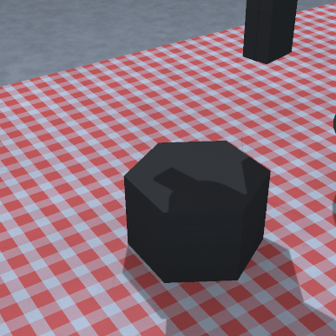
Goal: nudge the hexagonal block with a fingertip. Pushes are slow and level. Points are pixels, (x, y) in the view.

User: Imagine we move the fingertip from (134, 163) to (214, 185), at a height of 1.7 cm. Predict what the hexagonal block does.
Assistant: It slides, and turns clockwise by about 30° (seen from above).
